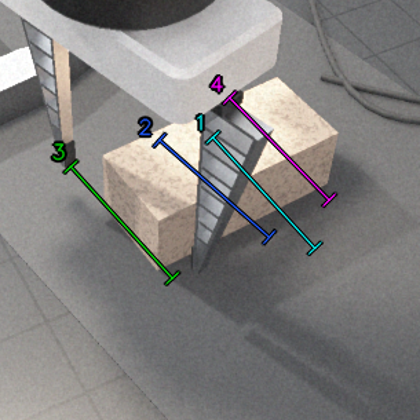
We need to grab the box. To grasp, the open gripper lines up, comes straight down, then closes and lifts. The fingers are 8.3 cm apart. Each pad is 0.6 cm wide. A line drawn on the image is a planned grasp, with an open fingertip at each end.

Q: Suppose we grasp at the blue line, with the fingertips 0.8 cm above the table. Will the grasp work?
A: Yes.
